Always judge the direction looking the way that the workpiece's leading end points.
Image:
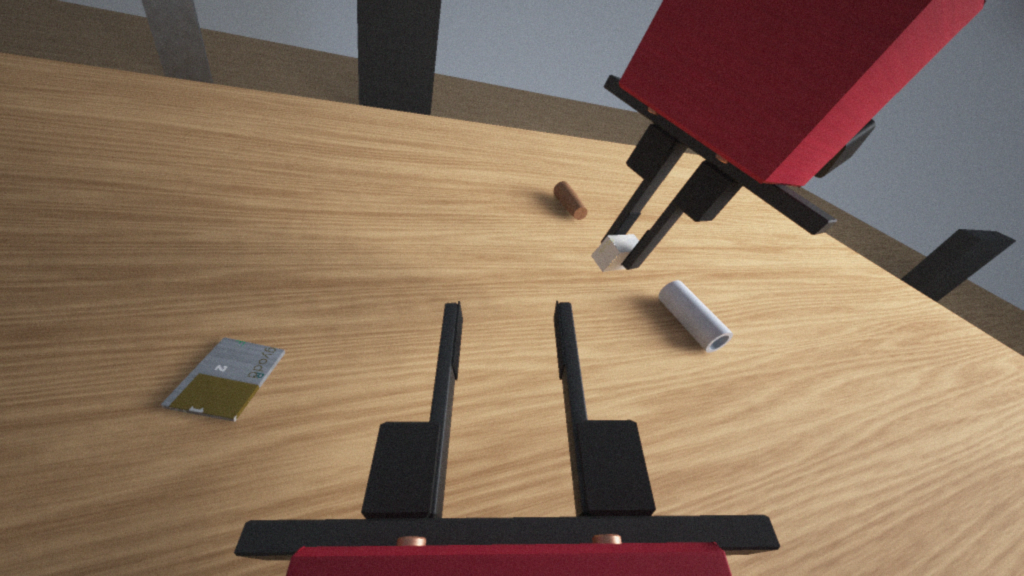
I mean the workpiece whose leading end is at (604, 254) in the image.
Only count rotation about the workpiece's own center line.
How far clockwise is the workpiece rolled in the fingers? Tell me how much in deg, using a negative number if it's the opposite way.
-6
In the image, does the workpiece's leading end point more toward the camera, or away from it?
Toward
